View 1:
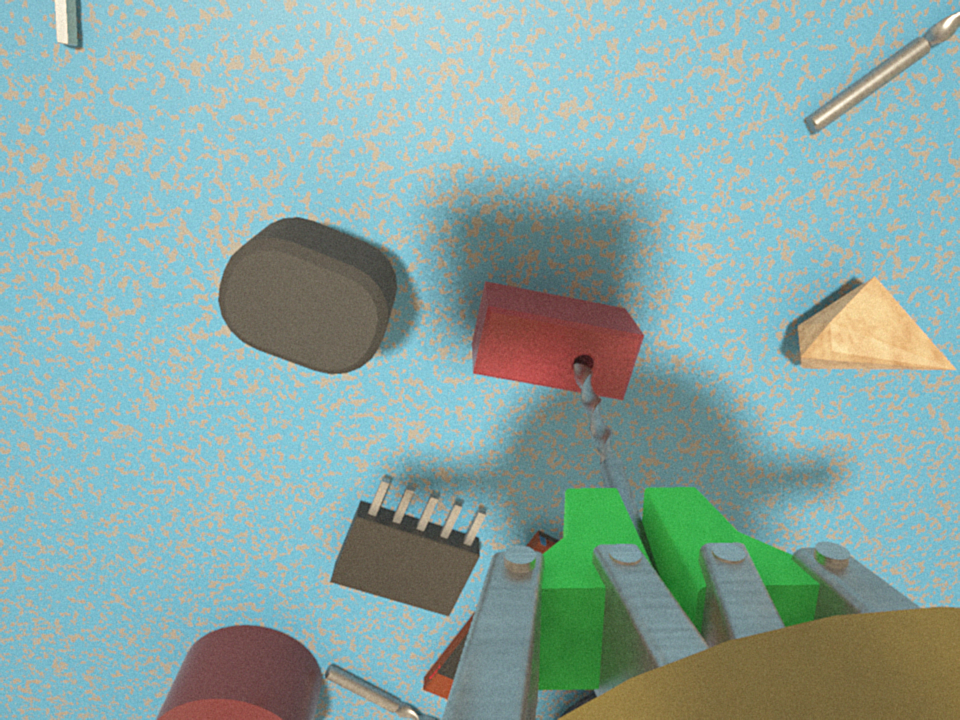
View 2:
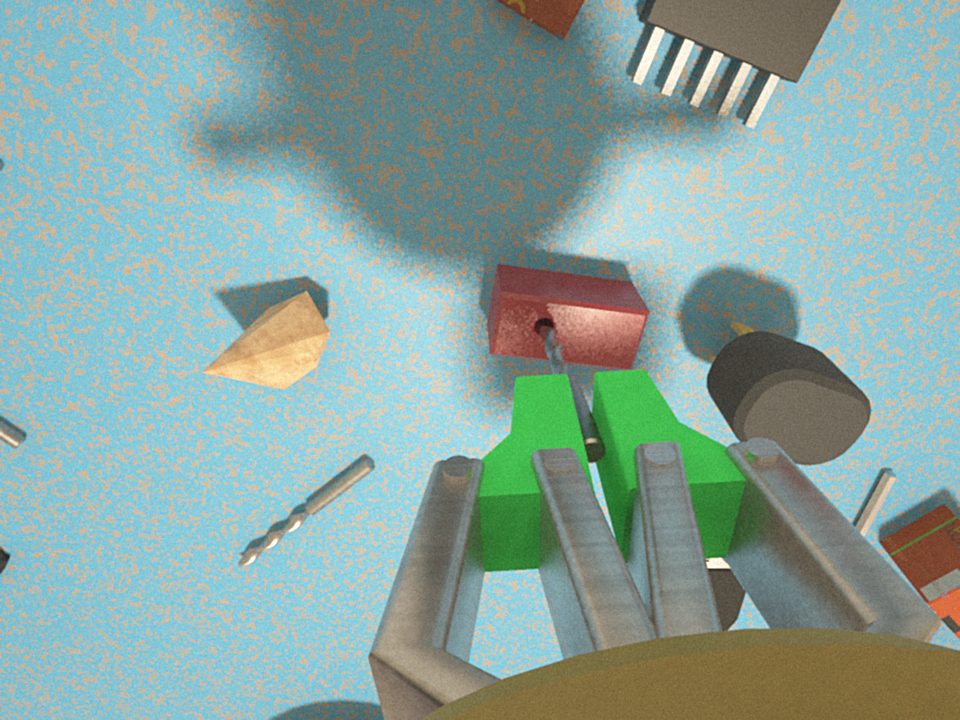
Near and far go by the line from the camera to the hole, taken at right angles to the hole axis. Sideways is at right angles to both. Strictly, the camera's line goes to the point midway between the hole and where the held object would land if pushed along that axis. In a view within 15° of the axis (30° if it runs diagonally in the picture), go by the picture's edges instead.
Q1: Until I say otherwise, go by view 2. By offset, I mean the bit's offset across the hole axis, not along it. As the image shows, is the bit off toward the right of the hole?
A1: Yes
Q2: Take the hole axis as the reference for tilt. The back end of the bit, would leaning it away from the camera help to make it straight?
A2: Yes
